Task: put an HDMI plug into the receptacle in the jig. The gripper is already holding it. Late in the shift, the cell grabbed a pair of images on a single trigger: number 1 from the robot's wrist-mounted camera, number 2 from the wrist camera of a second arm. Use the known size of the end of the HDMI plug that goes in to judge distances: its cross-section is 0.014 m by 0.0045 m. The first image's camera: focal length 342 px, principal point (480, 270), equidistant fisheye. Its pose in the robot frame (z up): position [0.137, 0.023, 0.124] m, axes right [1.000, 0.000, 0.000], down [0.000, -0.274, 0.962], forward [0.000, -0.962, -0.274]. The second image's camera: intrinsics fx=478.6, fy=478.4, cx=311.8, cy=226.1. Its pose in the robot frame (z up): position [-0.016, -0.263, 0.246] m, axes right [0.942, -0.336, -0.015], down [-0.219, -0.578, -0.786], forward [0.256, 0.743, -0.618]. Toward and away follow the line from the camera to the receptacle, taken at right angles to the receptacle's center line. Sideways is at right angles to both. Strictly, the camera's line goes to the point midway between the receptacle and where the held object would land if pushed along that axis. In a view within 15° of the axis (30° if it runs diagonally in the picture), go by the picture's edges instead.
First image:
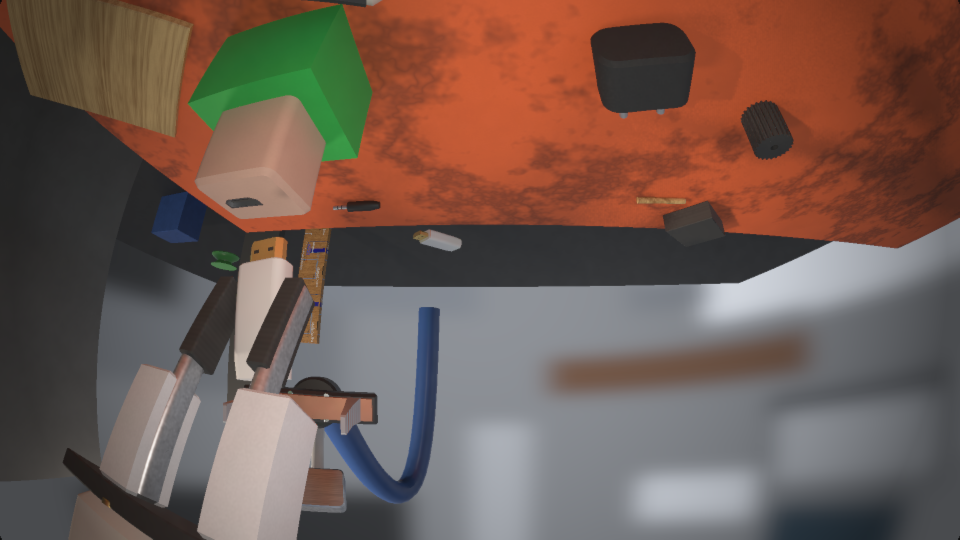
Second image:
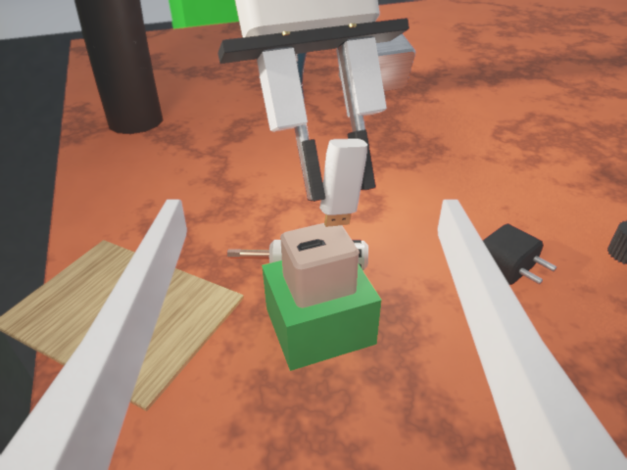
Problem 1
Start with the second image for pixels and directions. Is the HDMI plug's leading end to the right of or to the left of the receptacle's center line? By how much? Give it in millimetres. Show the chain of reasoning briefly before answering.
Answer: Tip at (336, 224), receptacle at (310, 244)
Gap along the axis ≈ 14.1 mm
Pushed straight in, it lands at (335, 243)
Its miss has a component of 25.0 px right
Scale that way ≈ 1.78 px/mm
Offset = 25.0 / 1.78 = 14.0 mm
So: Right, 14.0 mm
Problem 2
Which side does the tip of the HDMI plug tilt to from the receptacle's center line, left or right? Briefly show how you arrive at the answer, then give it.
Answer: Tip at (336, 224)
30 mm back along its center line: (343, 173)
If it were straight, that would be at (337, 177)
The difference has a component of 6.9 px right
At about 1.97 px/mm, that's 6.9 / 1.97 = 3.5 mm
Its rear end leans asin(3.5 / 30) = 7° that way, so its tip points left
So: Left
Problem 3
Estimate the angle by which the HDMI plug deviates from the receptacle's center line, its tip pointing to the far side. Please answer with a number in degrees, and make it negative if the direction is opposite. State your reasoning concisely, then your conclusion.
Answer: If it were straight, the HDMI plug would be seen about 52° from end-on
It's seen about 60° from end-on
Its rear end leans 60 - 52 = 8° to the far side, so its tip points to the near side
So: -8
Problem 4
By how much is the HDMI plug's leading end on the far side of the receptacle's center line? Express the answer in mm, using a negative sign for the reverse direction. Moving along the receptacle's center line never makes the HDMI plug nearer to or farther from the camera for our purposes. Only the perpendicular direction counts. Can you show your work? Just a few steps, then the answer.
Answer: The second image: tip at (336, 224), receptacle at (310, 244)
The first image: tip at (268, 241), receptacle at (242, 202)
Let g be the gap along the axis, d the offset away from the second image's camera, and s the offset to the right in the second image
s ≈ 14.0 mm
In the second image it looks 10.8 mm out along the axis: 0.76 g + 0.65 d - 0.02 s = 10.8
In the first image it looks 10.8 mm out along the axis: 0.93 g - 0.35 d - 0.15 s = 10.8
Solving: g = 14.1 mm, d = 0.6 mm
So: +0.6
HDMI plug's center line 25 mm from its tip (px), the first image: (263, 311)
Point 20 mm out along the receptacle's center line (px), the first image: (230, 254)
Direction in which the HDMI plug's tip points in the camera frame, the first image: [-0.15, -0.93, 0.34]
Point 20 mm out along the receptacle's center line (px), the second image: (310, 216)
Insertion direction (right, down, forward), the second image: [0.01, 0.79, 0.62]
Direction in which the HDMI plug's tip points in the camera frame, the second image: [-0.10, 0.85, 0.51]
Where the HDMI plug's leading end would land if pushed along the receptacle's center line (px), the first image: (275, 205)
